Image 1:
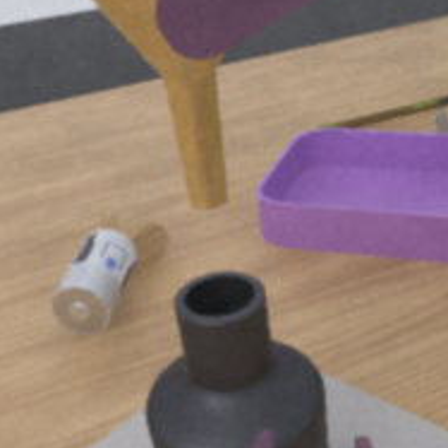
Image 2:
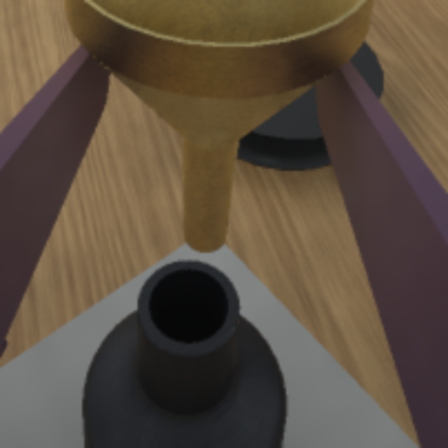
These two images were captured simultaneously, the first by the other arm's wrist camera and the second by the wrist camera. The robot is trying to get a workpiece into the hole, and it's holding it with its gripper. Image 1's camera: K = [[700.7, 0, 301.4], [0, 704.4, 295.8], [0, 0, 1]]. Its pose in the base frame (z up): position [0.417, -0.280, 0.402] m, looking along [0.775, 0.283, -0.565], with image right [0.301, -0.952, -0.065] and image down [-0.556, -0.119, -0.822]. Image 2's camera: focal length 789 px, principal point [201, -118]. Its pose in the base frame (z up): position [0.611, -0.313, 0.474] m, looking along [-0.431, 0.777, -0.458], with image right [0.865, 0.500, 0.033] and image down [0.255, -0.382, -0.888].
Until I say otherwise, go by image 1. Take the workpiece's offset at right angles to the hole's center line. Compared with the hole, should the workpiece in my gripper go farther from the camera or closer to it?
It should go closer to the camera.
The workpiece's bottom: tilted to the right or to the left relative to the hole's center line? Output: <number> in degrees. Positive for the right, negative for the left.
0
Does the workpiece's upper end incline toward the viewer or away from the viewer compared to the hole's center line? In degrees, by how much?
0 deg
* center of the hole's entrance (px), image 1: [219, 295]
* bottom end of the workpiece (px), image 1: [209, 200]
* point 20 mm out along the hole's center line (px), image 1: [209, 228]
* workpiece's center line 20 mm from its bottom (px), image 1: [196, 122]
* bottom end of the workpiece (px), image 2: [205, 234]
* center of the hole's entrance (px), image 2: [188, 304]
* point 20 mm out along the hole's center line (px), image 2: [190, 247]
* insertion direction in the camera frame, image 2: [-0.03, 0.89, 0.46]
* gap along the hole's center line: 26.0 mm
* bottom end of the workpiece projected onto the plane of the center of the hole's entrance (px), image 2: [201, 309]
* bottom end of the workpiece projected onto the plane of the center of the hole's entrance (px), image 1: [222, 288]
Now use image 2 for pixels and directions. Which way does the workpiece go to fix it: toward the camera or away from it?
Away from the camera, 1.1 mm.
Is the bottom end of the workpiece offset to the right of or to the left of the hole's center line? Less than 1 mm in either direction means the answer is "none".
right
